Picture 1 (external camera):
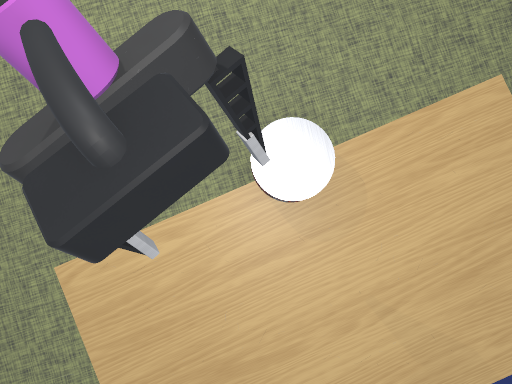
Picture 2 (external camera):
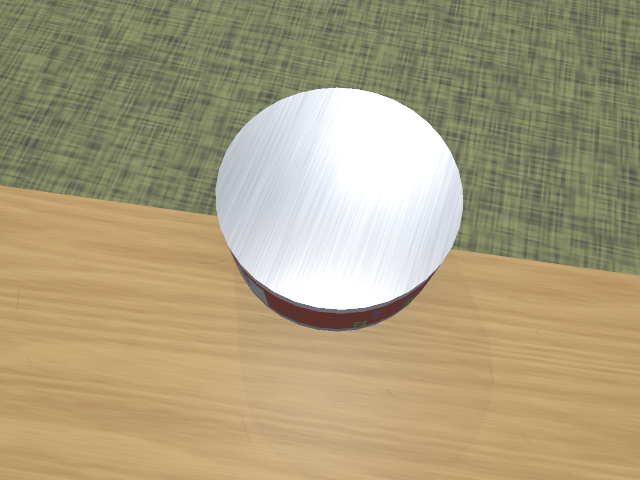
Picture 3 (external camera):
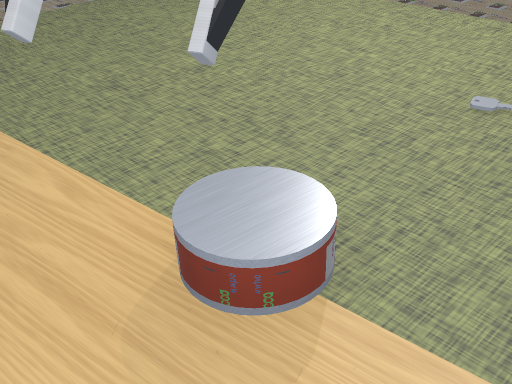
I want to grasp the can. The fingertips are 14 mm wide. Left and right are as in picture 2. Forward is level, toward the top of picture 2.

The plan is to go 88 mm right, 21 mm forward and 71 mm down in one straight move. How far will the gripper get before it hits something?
All the way
